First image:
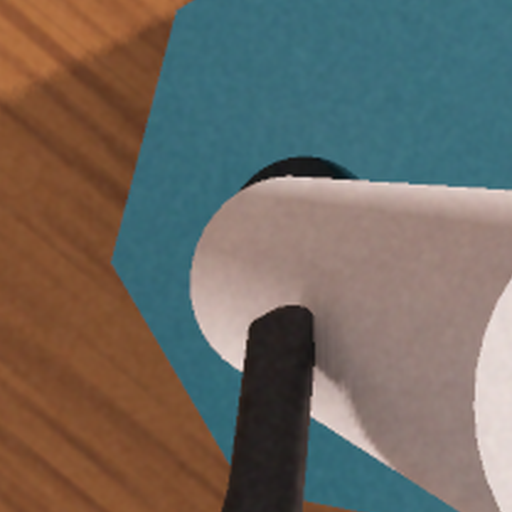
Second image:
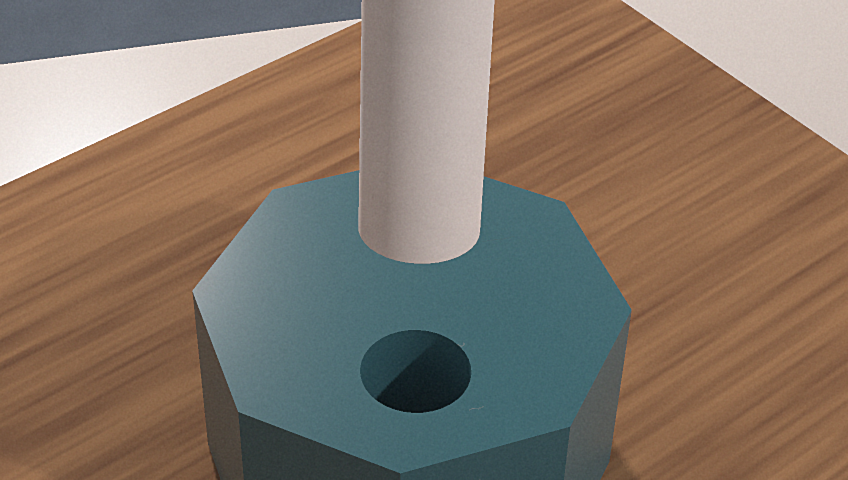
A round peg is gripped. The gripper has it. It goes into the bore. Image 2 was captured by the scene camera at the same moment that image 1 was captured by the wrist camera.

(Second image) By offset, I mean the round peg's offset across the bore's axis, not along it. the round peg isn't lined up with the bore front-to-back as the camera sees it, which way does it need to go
back, away from the camera

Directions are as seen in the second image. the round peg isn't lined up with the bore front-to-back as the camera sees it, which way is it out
forward, toward the camera

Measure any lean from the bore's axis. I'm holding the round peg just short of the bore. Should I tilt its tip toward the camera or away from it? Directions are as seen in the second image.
Away from the camera.

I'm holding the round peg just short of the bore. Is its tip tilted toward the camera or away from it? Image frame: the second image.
Toward the camera.
